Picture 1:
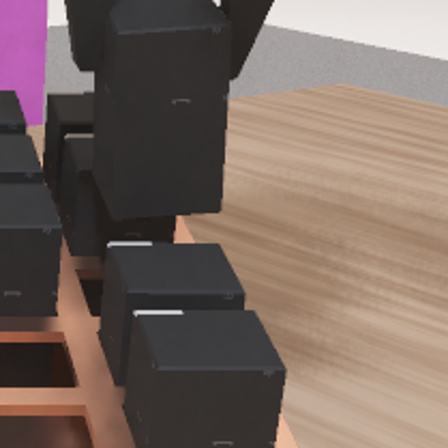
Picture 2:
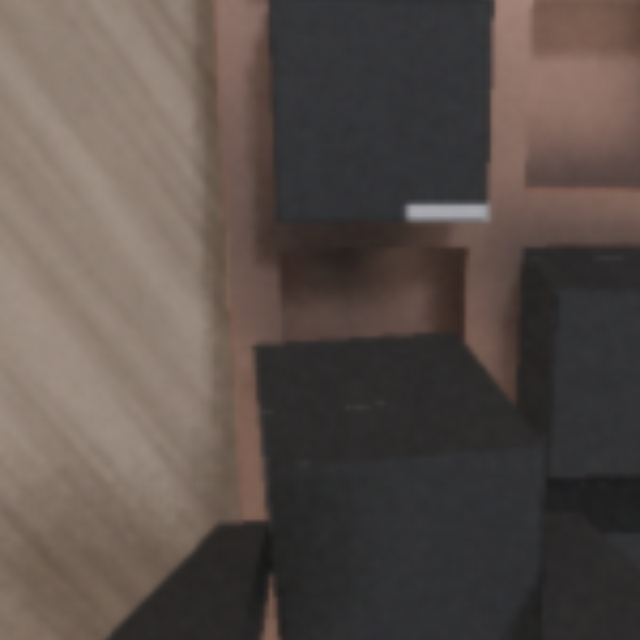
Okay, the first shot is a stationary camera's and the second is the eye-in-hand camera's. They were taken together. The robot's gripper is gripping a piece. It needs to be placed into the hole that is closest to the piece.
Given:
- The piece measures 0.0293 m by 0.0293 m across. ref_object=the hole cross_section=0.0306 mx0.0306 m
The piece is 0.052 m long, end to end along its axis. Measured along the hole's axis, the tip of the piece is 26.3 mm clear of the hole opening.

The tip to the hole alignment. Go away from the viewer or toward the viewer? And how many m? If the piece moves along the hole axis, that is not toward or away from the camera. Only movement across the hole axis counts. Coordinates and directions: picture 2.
0.006 m toward
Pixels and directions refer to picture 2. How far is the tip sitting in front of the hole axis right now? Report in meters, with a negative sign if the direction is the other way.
-0.006
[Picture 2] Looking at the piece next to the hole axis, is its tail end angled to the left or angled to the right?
right
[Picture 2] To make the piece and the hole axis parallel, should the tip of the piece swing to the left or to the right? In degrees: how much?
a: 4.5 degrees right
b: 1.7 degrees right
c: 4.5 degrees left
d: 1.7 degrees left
a
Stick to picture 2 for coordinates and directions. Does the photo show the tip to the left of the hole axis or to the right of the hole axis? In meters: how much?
0.004 m left
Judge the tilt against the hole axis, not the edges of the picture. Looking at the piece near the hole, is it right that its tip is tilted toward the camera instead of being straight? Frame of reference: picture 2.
No
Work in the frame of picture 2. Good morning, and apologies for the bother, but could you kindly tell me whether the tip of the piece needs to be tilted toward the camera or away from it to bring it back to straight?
Toward
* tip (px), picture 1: (155, 194)
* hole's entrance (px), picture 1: (137, 292)
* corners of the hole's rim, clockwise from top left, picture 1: (74, 268), (181, 269), (203, 316), (91, 316)
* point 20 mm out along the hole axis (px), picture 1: (144, 224)
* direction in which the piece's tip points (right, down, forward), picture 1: [0.04, 0.85, 0.53]
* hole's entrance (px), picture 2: (374, 339)
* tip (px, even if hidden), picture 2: (360, 433)
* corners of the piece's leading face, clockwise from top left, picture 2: (257, 347), (451, 334), (455, 512), (271, 529)
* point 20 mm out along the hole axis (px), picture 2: (381, 379)
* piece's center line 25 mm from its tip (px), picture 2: (381, 495)
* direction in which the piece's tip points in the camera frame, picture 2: [-0.16, -0.35, 0.92]
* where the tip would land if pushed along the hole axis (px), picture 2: (353, 375)
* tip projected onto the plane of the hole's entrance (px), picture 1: (146, 282)
